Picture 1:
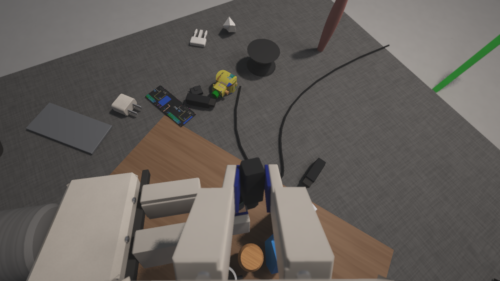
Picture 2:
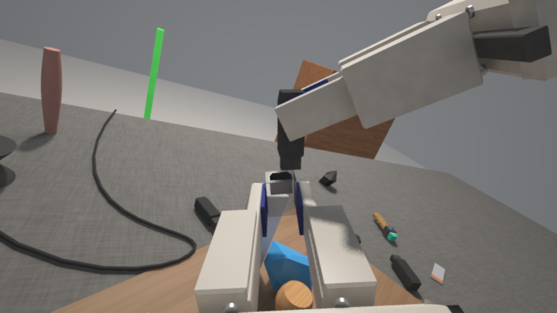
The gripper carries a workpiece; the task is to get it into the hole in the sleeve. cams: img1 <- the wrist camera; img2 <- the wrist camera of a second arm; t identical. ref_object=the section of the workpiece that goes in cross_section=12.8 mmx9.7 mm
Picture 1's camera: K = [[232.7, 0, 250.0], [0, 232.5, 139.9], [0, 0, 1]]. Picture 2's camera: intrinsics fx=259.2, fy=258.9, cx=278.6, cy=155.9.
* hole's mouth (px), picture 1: (236, 197)
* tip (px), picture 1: (251, 201)
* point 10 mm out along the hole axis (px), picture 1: (236, 191)
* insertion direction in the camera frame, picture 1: [0.01, 0.72, 0.69]
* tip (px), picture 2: (289, 167)
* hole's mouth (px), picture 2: (280, 176)
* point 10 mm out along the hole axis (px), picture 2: (279, 161)
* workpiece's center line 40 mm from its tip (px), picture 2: (291, 105)
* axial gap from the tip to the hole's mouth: 0.5 mm
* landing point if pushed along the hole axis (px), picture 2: (289, 167)
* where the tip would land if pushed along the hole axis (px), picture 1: (251, 201)
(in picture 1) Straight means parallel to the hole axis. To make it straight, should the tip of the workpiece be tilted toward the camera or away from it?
The tip should be tilted 3° toward the camera.
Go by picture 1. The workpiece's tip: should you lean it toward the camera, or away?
toward
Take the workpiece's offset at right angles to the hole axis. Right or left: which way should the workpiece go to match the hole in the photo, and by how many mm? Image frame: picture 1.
Left, 11.9 mm
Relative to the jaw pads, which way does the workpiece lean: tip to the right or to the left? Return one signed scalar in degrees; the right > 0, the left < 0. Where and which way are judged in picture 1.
-2
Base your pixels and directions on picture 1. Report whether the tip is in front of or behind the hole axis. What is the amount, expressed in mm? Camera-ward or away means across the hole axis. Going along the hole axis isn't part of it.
in front, 4.9 mm
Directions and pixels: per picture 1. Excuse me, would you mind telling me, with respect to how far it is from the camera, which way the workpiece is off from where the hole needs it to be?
Too near the camera
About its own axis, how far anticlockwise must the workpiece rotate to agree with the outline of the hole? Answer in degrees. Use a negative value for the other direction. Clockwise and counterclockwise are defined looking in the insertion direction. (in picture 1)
-2
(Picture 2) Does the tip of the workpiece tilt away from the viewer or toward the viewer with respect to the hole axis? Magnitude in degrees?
toward, 1°
